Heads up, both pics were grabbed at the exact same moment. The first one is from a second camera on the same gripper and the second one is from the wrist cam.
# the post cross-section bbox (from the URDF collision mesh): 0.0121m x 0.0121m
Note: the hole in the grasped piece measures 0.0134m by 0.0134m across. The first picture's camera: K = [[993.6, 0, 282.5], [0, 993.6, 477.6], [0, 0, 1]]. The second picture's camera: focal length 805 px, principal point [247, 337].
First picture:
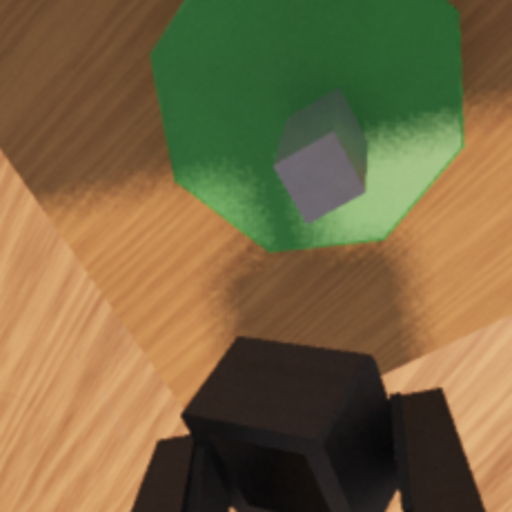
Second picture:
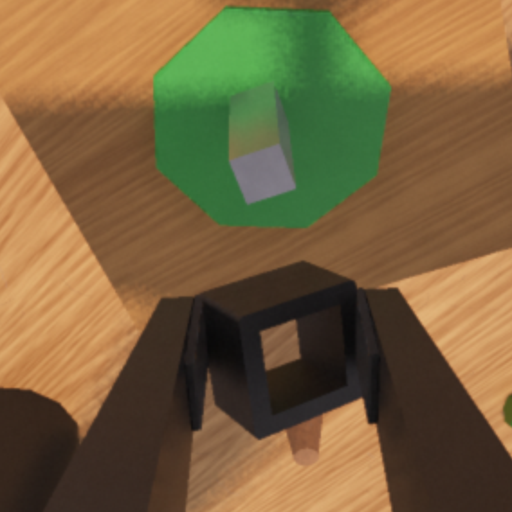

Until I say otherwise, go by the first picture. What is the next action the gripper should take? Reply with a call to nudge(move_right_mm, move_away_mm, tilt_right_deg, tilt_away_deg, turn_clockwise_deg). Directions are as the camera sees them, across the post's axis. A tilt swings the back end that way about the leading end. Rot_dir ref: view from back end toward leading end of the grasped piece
nudge(-4.5, -7.3, 22, -27, -17)
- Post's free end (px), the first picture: [319, 179]
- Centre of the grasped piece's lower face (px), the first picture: [325, 400]
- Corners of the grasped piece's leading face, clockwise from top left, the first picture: [234, 333], [375, 352], [414, 466], [285, 440]
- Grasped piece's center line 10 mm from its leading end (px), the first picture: [287, 461]
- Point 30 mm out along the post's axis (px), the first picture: [311, 236]
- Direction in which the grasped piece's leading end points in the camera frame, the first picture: [0.47, -0.75, 0.46]
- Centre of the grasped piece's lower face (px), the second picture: [260, 333]
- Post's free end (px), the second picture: [262, 174]
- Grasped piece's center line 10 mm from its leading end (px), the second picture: [294, 353]
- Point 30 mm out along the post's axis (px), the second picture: [267, 247]
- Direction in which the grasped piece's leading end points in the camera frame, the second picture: [-0.49, -0.30, 0.82]
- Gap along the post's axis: 67 mm
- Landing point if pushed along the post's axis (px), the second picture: [252, 141]
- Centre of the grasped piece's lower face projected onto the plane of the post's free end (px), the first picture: [340, 222]
